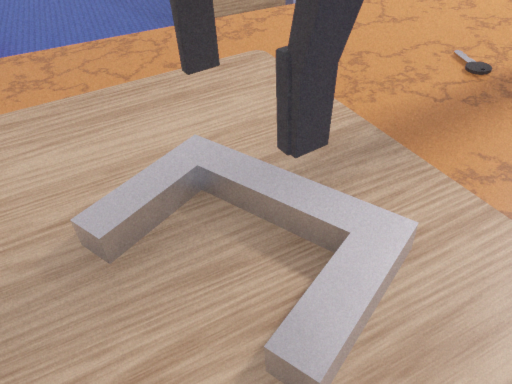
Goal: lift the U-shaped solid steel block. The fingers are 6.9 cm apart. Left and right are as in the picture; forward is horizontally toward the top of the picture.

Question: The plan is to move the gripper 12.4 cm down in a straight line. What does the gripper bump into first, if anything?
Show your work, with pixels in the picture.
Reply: Path of the gripper's tip: [244, 100] to [258, 290]
Height above the table: 10.1 cm to -2.3 cm
After 8.1 cm, a finger hits the U-shaped solid steel block at [315, 285].
Answer: The U-shaped solid steel block
